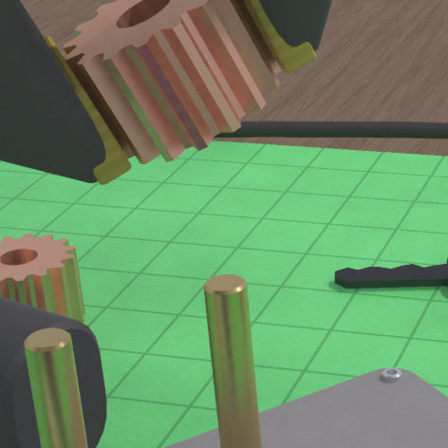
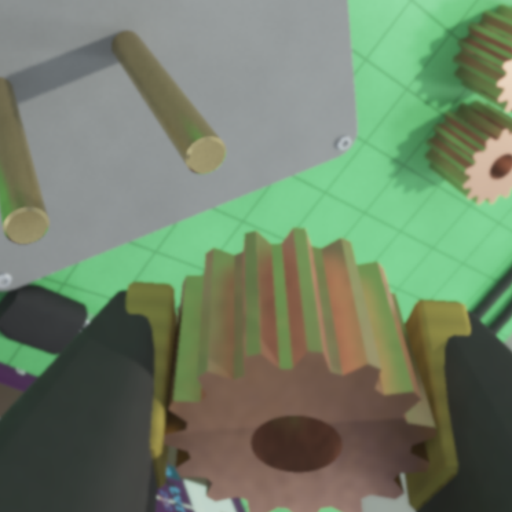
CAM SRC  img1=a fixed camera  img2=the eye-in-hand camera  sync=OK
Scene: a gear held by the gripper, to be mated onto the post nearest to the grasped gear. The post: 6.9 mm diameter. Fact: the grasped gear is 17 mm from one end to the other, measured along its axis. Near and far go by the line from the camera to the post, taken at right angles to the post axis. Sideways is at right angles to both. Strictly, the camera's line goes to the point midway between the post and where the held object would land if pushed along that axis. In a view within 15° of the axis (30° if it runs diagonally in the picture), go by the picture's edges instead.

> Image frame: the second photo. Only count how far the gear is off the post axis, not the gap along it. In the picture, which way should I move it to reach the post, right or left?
right
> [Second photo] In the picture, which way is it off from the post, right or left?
left
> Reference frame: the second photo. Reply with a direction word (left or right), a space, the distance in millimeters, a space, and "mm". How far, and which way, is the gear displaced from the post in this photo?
left 3.3 mm
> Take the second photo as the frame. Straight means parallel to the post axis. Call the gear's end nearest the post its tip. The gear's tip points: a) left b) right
b
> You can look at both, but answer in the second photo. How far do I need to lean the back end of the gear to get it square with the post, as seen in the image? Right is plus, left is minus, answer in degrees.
20.4°
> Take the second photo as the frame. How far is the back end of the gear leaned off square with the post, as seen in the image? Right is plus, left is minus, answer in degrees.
-20.4°
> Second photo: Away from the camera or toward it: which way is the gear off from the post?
away
